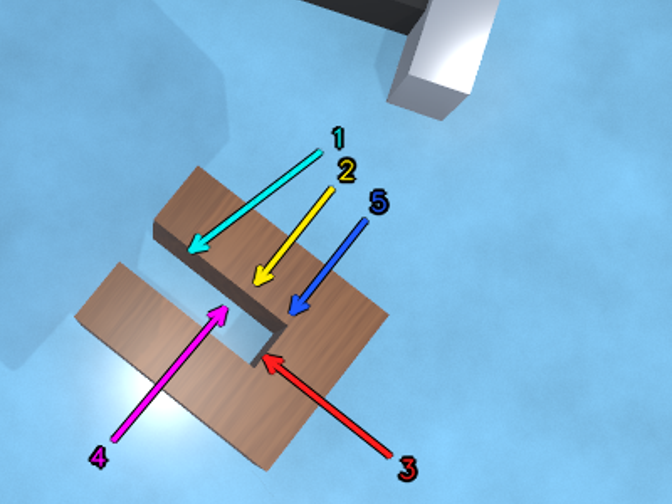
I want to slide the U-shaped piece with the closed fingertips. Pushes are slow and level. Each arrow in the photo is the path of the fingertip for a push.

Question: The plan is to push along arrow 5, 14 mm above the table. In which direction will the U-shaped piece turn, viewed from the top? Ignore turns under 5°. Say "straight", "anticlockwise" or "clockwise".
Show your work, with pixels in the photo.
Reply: The push goes from (364, 220) to (292, 312).
In the photo, it goes mostly down.
The center of mass is at (233, 325).
The push's line passes right of the center of mass.
Pushing down, right of the center of mass, turns it clockwise.
Answer: clockwise
